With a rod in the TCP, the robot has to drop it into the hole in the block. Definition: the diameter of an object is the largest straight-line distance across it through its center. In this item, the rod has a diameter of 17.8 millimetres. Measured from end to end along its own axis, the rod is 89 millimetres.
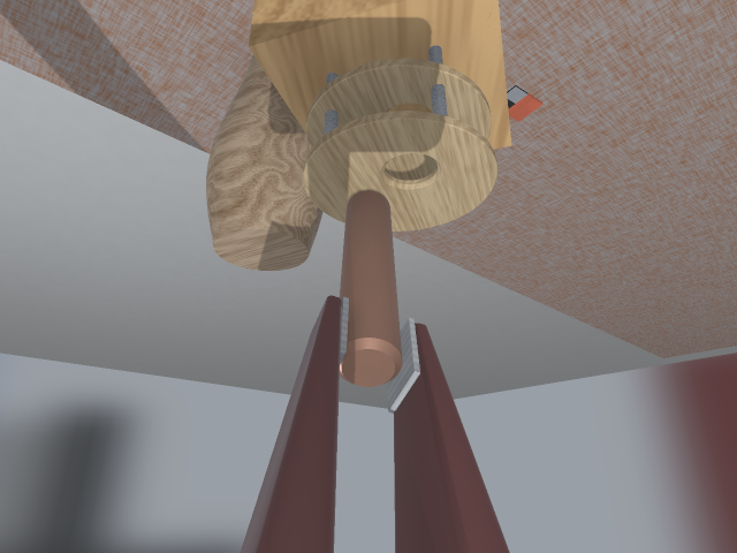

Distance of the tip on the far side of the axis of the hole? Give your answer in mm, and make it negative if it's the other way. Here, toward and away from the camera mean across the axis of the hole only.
16.6
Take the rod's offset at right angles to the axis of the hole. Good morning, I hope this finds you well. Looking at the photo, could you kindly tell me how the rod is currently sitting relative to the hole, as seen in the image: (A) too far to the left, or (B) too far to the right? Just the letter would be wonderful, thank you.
A
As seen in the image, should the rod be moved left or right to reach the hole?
Right
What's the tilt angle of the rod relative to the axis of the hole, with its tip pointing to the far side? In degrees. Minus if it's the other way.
31
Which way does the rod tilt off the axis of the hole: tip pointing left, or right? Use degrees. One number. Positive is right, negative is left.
-1
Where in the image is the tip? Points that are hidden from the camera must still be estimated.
[368, 208]
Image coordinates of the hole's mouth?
[410, 172]
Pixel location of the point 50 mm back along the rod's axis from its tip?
[368, 280]
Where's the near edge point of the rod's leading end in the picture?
[367, 192]
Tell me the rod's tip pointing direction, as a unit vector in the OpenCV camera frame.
[0.00, -0.58, 0.82]
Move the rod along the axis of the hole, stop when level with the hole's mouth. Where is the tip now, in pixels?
[368, 198]
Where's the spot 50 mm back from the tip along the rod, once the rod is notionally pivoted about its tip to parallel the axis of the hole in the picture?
[368, 326]
